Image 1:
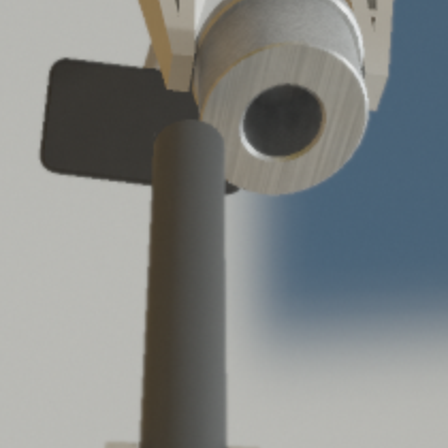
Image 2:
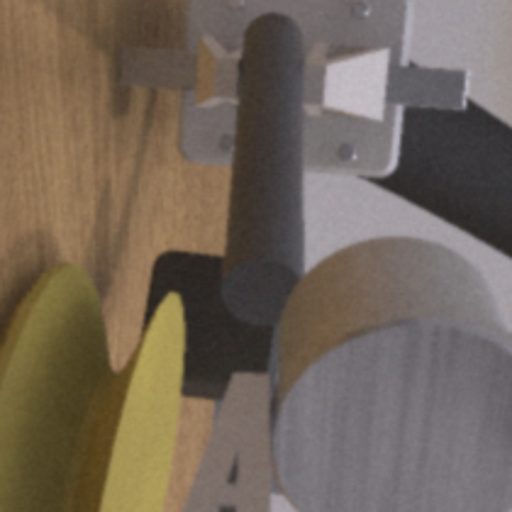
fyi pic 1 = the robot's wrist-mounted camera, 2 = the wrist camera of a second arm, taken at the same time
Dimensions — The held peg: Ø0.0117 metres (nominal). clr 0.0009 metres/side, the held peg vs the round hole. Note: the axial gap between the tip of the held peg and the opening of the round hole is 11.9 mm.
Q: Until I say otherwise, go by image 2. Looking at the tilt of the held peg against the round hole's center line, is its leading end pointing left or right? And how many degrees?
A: left, 2.7°
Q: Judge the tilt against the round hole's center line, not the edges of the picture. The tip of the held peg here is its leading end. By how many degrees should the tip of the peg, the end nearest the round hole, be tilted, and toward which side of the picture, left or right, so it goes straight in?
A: 2.7° to the right
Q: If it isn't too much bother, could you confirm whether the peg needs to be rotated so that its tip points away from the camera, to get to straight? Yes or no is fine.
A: No
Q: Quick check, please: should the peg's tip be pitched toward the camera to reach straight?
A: Yes
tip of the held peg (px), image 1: [188, 148]
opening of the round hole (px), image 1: [282, 124]
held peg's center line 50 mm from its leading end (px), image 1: [183, 395]
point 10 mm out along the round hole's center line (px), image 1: [286, 154]
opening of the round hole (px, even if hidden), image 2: [388, 336]
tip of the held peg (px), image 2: [262, 293]
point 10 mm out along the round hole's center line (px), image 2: [381, 300]
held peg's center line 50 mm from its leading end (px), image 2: [270, 115]
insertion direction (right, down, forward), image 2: [-0.01, 0.54, -0.84]
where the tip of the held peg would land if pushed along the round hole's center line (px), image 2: [262, 335]
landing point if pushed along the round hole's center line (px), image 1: [188, 113]
